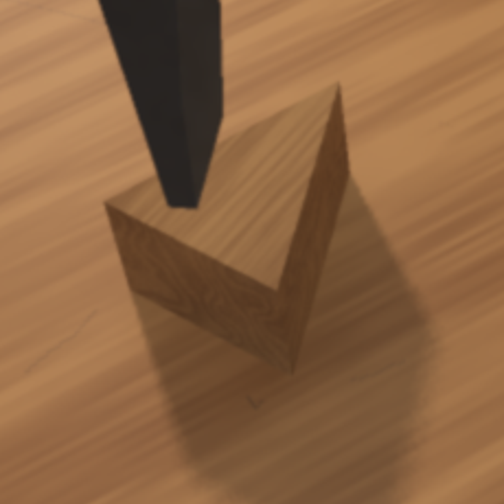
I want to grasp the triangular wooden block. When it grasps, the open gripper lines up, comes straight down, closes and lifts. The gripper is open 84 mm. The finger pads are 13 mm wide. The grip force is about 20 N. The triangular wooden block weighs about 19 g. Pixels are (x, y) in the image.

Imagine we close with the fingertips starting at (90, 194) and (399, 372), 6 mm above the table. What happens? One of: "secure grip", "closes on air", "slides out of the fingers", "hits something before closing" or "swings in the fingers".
secure grip
